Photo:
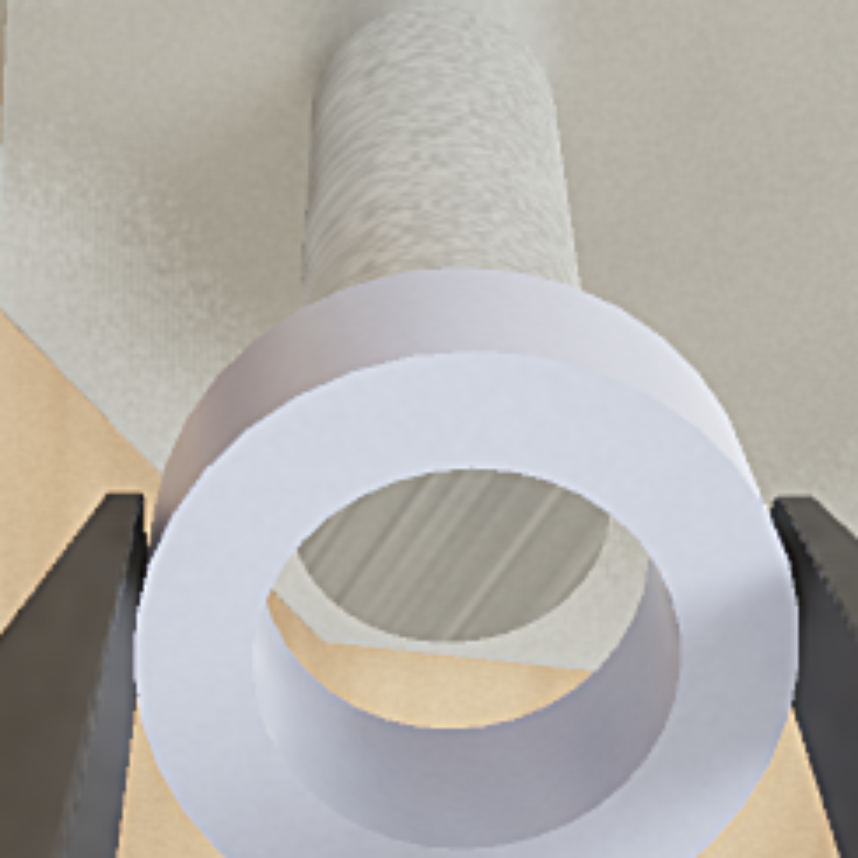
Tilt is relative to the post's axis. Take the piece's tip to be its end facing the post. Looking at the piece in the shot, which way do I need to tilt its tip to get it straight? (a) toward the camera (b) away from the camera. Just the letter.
a

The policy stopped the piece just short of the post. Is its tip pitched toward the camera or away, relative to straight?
Its tip is pitched away from the camera.

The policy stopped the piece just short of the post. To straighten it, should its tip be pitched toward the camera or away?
Its tip should be pitched toward the camera.

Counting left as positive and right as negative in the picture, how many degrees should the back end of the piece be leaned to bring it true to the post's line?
2°

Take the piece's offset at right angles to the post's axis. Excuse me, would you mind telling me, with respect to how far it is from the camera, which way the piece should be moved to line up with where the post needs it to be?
Farther from the camera

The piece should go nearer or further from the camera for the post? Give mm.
Further, 11 mm.

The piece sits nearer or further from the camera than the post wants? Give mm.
Nearer, 11 mm.
